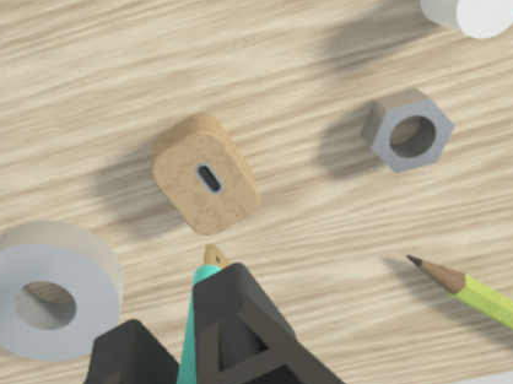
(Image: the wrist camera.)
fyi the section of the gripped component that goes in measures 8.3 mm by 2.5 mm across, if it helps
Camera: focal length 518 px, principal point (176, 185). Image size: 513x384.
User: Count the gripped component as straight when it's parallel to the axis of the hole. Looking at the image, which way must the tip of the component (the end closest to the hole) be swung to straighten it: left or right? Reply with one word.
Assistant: left
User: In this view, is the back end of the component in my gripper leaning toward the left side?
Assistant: Yes
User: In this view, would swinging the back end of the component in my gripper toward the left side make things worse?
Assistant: Yes
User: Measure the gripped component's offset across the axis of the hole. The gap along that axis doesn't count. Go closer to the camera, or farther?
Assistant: Closer.
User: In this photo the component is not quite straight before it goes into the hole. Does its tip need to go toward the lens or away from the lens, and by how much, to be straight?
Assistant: Away from the lens, 11°
